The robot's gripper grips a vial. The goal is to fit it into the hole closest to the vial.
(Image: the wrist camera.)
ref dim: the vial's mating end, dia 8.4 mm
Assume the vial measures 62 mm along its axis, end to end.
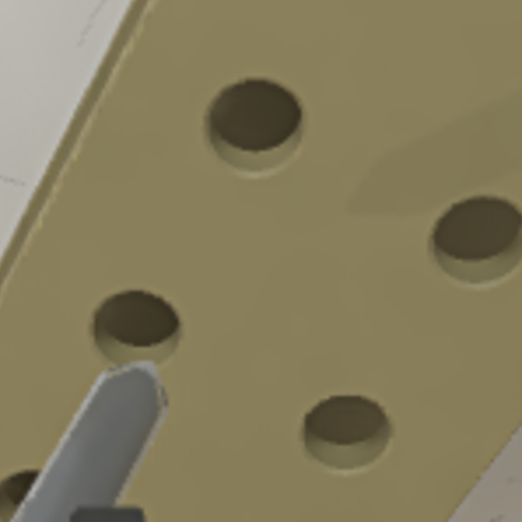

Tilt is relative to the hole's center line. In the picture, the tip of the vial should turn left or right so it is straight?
left
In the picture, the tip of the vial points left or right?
right
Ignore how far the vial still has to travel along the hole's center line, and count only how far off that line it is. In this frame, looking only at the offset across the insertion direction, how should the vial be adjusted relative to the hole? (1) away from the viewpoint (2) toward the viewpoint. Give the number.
1
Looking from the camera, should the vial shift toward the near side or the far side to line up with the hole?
Far side
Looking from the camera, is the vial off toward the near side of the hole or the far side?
Near side
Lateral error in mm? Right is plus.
2 mm
